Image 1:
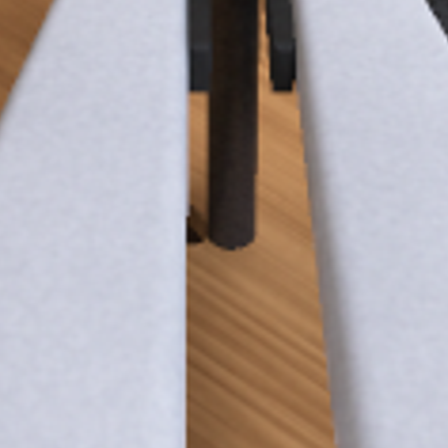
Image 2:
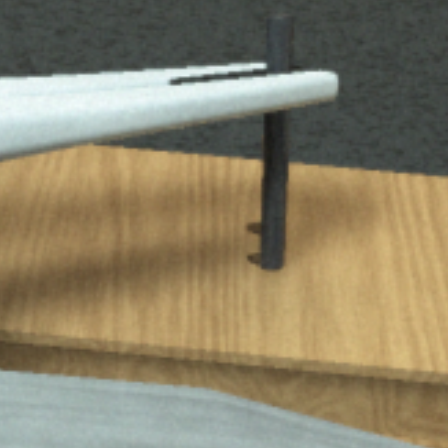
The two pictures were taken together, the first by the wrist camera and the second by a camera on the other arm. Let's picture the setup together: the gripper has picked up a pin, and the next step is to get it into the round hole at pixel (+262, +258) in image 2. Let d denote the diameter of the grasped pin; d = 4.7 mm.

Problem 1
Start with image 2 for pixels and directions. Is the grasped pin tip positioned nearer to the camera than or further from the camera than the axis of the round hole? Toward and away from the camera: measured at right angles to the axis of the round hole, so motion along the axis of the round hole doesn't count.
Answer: Nearer

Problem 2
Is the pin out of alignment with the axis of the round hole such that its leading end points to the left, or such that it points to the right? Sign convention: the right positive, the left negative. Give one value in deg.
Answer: 8

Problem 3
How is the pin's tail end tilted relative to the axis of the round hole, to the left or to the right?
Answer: Left

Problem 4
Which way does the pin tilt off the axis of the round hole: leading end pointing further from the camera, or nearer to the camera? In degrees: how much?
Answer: 13° nearer

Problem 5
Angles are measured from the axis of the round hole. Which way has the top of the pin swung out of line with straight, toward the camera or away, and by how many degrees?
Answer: Away from the camera, 13°

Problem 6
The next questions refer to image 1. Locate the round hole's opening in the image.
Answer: x=180, y=222

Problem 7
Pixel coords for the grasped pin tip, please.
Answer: x=231, y=235

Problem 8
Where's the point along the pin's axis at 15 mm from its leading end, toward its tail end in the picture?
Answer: x=232, y=102

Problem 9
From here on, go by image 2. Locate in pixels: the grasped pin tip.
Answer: x=271, y=267

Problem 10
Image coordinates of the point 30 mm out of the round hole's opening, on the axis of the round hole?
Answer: x=288, y=102

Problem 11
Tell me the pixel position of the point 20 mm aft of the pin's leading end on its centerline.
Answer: x=275, y=157

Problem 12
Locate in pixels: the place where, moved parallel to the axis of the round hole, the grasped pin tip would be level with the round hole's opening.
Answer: x=271, y=271

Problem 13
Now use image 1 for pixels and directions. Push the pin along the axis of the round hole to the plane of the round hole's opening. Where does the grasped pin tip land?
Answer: x=229, y=240
